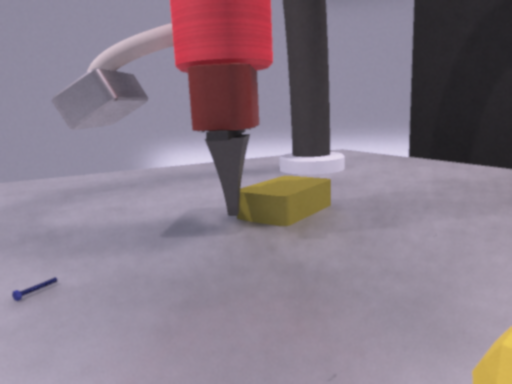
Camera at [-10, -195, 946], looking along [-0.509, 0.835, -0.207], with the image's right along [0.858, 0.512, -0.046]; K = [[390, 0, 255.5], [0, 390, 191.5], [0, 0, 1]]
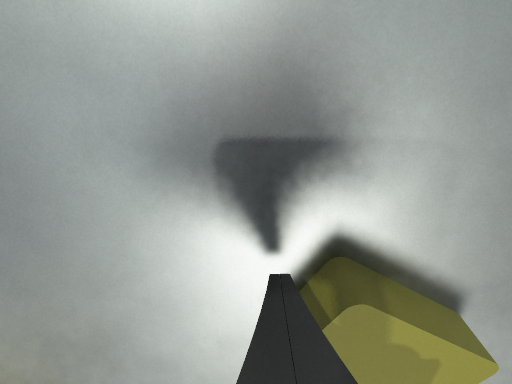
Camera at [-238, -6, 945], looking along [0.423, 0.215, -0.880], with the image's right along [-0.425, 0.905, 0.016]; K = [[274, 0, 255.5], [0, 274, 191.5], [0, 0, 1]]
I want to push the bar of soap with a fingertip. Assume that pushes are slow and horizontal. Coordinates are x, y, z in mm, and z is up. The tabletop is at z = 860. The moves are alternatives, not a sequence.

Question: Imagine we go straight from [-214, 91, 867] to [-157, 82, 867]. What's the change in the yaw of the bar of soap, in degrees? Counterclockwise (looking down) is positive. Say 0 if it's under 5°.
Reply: 32

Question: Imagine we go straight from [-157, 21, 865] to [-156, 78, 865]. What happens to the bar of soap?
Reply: It slides along with almost no turn.

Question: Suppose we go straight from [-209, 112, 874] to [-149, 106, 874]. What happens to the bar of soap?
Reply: It slides, and turns clockwise by about 35° (seen from above).

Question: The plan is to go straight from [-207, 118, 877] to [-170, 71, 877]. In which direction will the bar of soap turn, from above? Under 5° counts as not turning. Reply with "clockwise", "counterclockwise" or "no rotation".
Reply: counterclockwise

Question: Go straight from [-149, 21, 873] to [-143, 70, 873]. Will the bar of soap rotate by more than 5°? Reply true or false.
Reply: true

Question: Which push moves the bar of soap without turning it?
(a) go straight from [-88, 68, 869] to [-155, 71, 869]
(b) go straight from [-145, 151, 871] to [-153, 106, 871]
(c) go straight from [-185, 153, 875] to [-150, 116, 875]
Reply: (b)

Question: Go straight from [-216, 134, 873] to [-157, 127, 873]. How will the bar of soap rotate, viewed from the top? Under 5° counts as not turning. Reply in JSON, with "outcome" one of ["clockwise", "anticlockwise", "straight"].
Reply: {"outcome": "clockwise"}

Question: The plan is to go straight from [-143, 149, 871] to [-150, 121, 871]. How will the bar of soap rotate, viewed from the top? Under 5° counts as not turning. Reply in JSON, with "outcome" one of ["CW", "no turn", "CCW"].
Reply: {"outcome": "no turn"}
